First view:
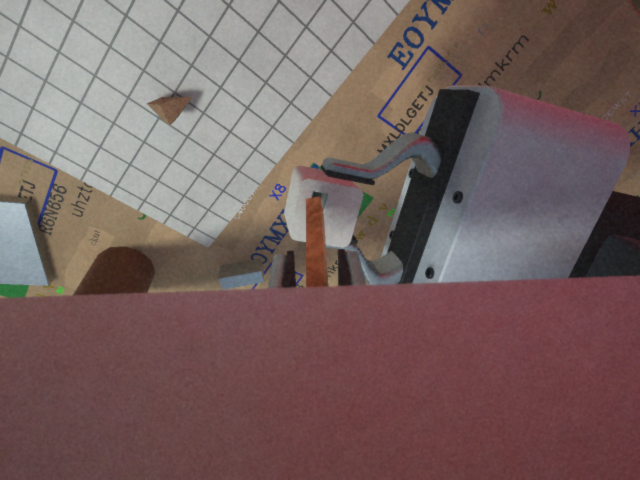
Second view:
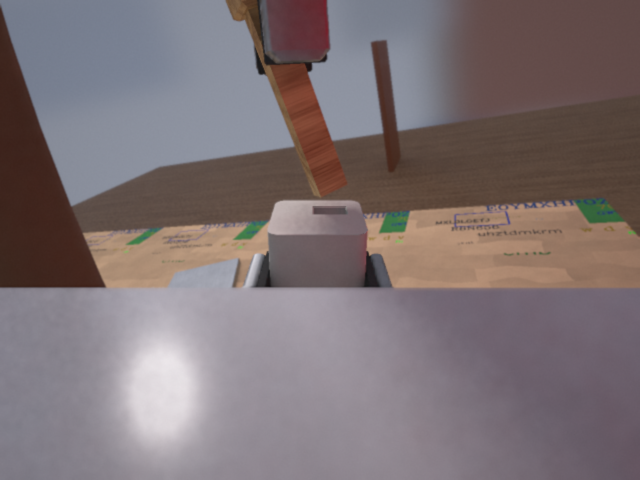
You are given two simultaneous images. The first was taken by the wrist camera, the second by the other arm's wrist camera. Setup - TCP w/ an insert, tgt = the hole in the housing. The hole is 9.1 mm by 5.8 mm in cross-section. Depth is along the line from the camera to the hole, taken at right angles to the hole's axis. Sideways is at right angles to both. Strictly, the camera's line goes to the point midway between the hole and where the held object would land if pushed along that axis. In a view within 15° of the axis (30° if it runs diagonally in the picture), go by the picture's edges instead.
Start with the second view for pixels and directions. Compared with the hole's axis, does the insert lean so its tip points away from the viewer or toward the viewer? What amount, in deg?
Toward, 3 degrees
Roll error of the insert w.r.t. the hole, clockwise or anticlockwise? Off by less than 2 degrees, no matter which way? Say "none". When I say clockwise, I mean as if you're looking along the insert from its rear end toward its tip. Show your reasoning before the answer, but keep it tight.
Across its tip, its midline runs from (317, 196) to (343, 183)
Matched to the hole, that would run from (316, 195) to (345, 184)
So it's rolled about 24° anticlockwise
Answer: Anticlockwise
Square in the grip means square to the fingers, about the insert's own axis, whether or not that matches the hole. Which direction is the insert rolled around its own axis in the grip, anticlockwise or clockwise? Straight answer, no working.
Anticlockwise
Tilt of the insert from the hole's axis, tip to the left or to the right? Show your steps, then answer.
Tip at (330, 189)
30 mm back along its center line: (290, 82)
If it were straight, that would be at (332, 73)
The difference has a component of 42.7 px to the left
At about 3.98 px/mm, that's 42.7 / 3.98 = 10.7 mm
Its rear end leans asin(10.7 / 30) = 21° that way, so its tip points to the right
Answer: Right
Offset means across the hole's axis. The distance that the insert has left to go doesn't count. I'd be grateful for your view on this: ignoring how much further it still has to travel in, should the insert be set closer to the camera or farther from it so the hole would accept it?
closer
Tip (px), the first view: (315, 207)
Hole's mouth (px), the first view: (318, 204)
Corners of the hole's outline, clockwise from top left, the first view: (313, 191), (328, 194), (322, 216), (308, 214)
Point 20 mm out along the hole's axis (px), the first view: (328, 222)
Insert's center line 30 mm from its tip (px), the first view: (317, 267)
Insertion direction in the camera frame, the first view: [-0.17, -0.36, 0.92]
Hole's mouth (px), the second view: (329, 210)
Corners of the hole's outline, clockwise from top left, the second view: (313, 206), (345, 206), (346, 213), (313, 213)
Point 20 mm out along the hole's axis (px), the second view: (331, 137)
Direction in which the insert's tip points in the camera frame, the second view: [0.36, 0.87, 0.33]
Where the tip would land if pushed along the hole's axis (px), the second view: (330, 207)
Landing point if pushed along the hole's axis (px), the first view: (312, 202)
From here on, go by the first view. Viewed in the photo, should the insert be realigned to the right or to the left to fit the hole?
Right
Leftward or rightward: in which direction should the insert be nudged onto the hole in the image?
Rightward
